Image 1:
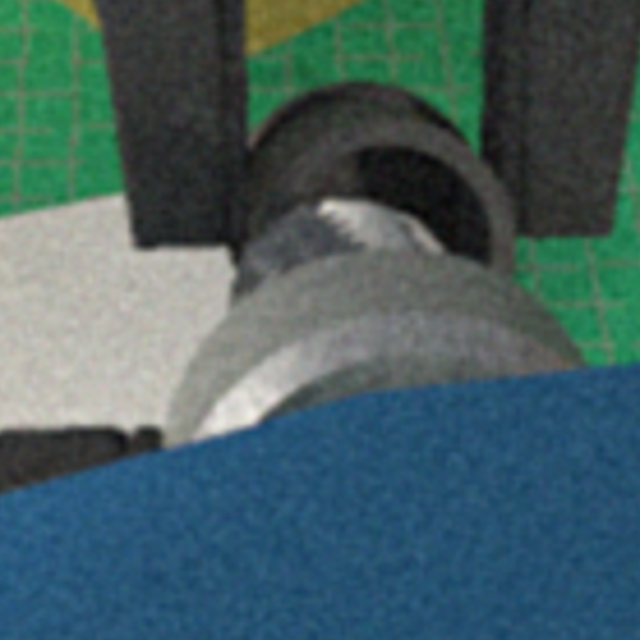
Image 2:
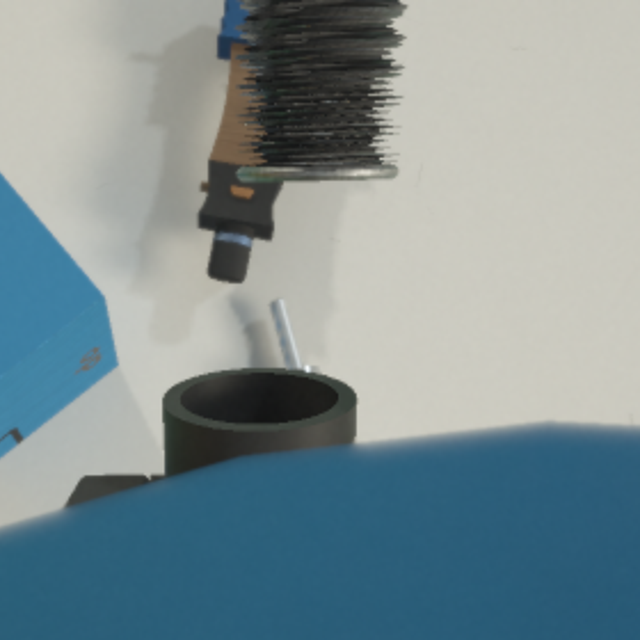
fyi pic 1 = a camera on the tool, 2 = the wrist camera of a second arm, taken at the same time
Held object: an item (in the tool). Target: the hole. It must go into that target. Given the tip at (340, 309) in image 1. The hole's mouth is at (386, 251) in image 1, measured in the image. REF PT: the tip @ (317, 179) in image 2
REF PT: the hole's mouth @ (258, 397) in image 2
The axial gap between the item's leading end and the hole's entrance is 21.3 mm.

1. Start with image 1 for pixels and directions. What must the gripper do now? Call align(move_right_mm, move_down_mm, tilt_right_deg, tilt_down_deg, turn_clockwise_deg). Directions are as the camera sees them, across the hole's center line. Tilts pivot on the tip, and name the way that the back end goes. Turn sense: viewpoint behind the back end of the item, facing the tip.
align(5.7, -1.1, 1, -8, 0)
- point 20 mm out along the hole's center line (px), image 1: (421, 290)
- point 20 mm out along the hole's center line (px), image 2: (258, 197)
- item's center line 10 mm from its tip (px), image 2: (319, 67)
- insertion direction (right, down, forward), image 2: [0.04, 0.90, 0.44]
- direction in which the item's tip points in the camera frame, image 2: [0.02, 0.95, 0.31]
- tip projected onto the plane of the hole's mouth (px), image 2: (313, 392)
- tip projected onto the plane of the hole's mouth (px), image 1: (313, 265)
